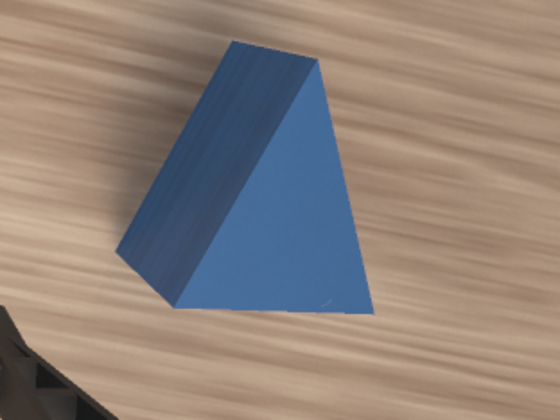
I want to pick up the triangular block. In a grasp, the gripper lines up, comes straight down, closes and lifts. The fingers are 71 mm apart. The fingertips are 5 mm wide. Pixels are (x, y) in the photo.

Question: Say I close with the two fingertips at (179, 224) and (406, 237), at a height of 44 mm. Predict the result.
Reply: The fingers miss it, and close on air.
